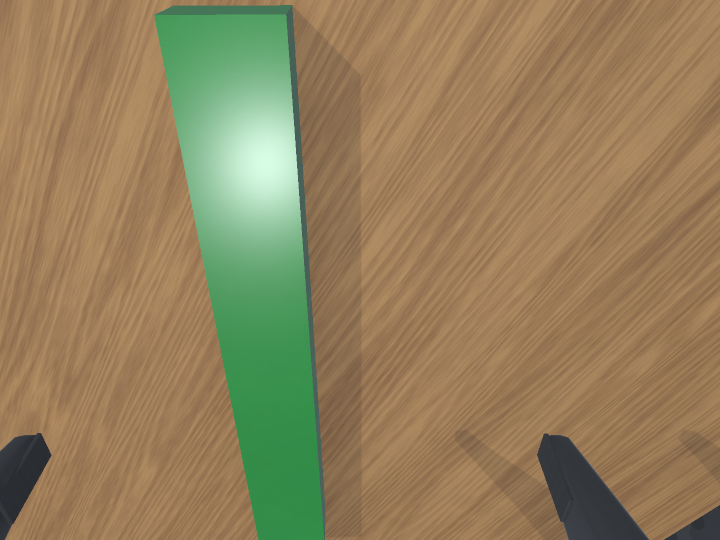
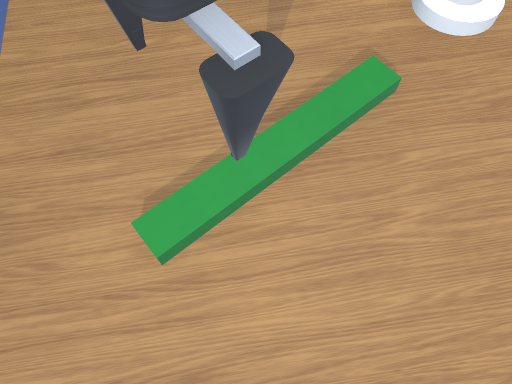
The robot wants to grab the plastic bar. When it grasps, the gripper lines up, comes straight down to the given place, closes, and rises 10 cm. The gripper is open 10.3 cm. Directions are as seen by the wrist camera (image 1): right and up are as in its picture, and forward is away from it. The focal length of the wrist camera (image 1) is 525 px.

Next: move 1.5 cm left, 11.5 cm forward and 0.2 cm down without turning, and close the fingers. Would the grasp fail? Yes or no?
No
